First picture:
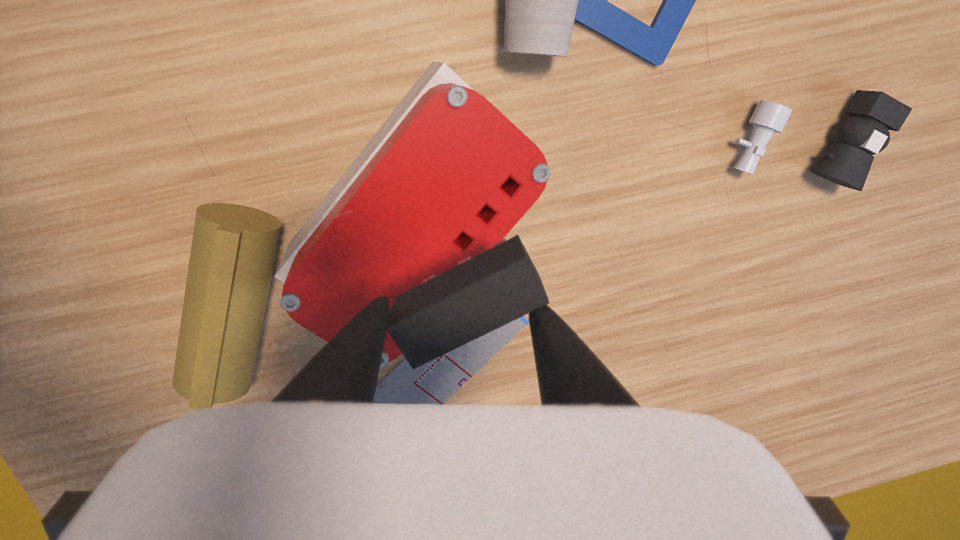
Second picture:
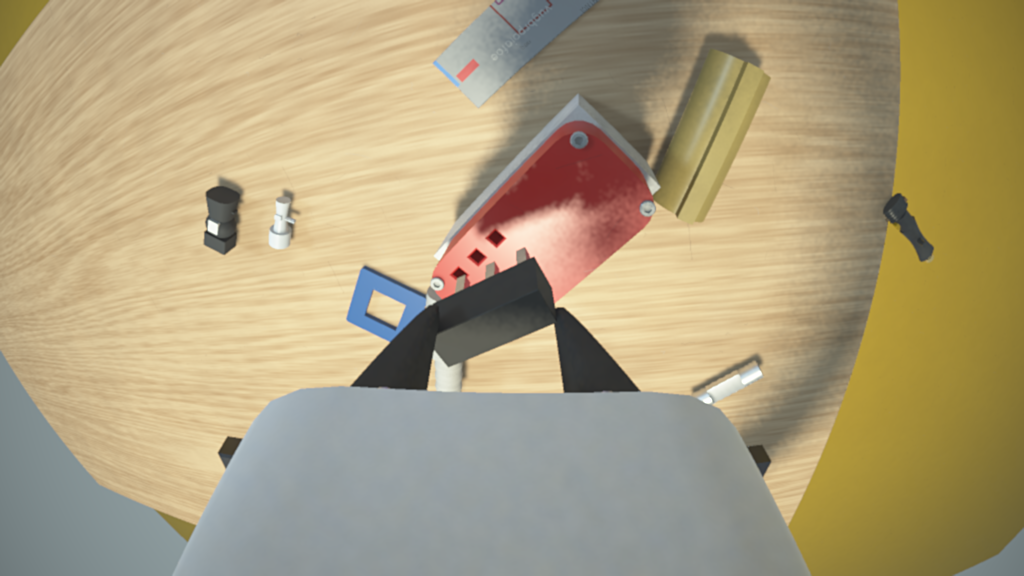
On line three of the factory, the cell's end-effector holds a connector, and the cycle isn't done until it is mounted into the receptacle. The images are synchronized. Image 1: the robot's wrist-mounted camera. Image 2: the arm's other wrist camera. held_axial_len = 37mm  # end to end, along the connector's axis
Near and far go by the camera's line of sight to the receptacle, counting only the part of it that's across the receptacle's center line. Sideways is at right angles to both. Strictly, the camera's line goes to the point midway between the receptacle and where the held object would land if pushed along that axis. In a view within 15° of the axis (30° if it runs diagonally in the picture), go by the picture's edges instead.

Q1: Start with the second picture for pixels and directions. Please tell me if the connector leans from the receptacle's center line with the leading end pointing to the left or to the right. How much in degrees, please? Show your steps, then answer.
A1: Leading end at (492,266)
30 mm back along its center line: (490,316)
If it were straight, that would be at (475,314)
The difference has a component of 14.9 px to the right
At about 3.33 px/mm, that's 14.9 / 3.33 = 4.5 mm
Its rear end leans asin(4.5 / 30) = 9° that way, so its leading end points to the left
Answer: 9° left
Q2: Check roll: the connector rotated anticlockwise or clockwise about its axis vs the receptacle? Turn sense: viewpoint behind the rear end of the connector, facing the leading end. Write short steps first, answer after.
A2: Across its leading end, its midline runs from (459,282) to (527,250)
Matched to the receptacle, that would run from (468,291) to (518,240)
So it's rolled about 21° clockwise
Answer: Clockwise
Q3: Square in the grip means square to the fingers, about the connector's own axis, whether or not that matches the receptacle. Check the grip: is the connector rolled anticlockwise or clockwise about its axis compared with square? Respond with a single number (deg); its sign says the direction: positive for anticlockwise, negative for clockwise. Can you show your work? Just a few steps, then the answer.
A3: Across its leading end, its midline runs from (459,282) to (527,250)
Square in the fingers, that would run from (453,266) to (531,267)
So it's rolled about 30° anticlockwise
Answer: 30
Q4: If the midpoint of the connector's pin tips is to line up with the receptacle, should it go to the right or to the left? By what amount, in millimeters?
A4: 6.8 mm left
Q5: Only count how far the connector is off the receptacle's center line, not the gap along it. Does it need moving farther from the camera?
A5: Yes.
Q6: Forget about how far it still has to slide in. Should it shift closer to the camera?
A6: No
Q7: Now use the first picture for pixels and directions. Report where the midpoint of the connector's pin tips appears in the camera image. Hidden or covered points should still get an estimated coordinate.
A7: (466,264)
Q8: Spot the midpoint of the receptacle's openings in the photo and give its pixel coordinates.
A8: (487,214)
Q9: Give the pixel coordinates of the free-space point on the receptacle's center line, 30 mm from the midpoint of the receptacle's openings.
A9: (507,242)
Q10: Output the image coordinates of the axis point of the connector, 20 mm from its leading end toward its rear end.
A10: (466,288)
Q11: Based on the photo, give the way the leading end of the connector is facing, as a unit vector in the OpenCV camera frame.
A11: [-0.02, -0.35, 0.94]
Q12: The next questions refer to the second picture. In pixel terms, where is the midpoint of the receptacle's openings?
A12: (477,257)
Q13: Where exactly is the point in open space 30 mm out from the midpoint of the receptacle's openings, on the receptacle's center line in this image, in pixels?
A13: (460,295)
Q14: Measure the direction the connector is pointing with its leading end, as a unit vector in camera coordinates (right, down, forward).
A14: [-0.02, -0.54, 0.84]
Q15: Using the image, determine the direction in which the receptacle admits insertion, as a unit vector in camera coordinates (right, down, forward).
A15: [0.13, -0.51, 0.85]
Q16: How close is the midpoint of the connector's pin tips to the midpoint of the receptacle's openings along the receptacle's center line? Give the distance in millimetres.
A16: 22.7 mm
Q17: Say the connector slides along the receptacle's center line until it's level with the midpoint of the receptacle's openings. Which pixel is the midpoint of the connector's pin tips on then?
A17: (502,240)
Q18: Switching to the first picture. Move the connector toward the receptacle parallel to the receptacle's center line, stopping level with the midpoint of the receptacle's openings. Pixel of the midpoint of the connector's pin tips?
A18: (456,240)
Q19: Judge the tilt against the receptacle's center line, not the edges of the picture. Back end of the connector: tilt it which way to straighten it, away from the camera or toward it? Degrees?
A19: Away from the camera, 5°
